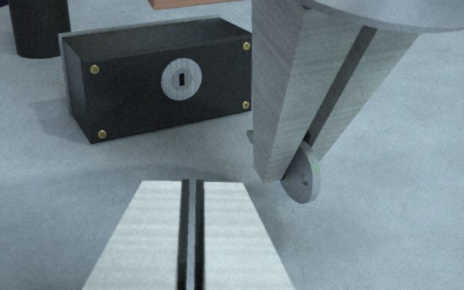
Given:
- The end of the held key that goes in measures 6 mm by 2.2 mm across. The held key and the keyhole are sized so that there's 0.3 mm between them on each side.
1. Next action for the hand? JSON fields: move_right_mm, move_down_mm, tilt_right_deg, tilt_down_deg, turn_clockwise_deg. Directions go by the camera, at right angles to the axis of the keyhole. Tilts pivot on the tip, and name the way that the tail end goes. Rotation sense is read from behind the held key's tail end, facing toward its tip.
{"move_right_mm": 0.1, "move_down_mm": 0.0, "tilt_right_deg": 0, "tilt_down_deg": 0, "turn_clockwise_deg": 0}
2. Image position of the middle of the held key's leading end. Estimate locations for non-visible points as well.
(249, 132)
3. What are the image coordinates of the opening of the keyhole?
(181, 79)
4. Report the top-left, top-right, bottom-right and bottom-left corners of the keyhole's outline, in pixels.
(178, 73), (184, 72), (184, 85), (179, 86)
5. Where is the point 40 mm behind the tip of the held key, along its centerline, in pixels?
(305, 176)
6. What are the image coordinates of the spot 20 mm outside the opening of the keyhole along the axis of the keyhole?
(198, 92)
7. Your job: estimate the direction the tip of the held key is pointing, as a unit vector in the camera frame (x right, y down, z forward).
[-0.46, -0.39, 0.80]
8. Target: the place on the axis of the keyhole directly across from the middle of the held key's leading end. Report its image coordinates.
(249, 132)
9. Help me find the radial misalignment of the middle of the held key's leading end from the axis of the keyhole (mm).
0.1 mm
